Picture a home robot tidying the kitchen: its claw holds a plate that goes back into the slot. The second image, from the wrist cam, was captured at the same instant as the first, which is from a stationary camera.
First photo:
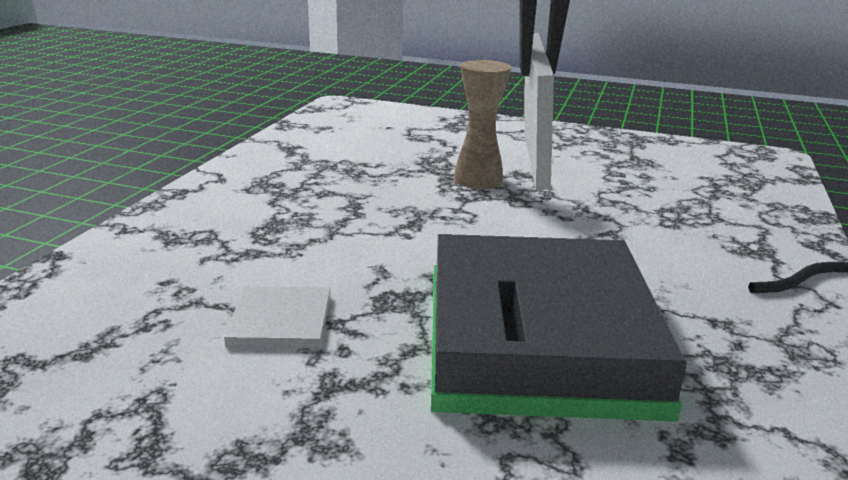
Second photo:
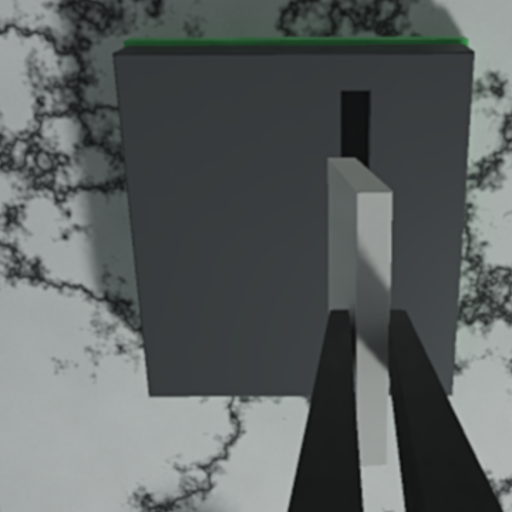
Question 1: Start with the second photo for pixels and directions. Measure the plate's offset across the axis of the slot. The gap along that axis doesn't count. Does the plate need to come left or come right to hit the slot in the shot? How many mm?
Right, 4 mm
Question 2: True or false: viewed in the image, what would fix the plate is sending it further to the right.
True
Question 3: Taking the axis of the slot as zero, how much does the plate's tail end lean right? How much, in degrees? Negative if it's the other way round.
6
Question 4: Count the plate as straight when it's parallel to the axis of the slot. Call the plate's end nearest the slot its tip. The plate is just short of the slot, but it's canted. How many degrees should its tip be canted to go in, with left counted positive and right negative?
-6°
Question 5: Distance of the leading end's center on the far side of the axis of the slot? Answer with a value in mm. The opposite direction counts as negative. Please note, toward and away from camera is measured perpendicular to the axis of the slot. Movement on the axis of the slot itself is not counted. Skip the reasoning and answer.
1
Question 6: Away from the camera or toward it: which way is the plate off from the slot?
away
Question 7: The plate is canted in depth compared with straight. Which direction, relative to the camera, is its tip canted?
Away from the camera
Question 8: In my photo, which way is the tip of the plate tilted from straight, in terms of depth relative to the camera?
Away from the camera
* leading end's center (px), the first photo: (536, 161)
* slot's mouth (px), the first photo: (511, 308)
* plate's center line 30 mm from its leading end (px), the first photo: (537, 79)
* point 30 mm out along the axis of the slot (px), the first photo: (517, 239)
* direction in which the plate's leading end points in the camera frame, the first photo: [0.08, 0.84, 0.54]
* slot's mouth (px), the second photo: (354, 177)
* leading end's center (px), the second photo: (341, 268)
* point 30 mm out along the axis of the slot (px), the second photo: (358, 212)
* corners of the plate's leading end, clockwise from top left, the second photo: (327, 157), (354, 157), (353, 369), (329, 370)
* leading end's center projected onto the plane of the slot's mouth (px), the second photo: (337, 183)
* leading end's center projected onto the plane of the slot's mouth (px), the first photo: (521, 307)
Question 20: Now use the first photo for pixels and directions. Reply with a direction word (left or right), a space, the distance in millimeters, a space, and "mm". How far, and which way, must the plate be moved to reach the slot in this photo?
left 4 mm
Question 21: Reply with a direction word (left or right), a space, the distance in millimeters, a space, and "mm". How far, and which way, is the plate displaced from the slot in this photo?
right 4 mm
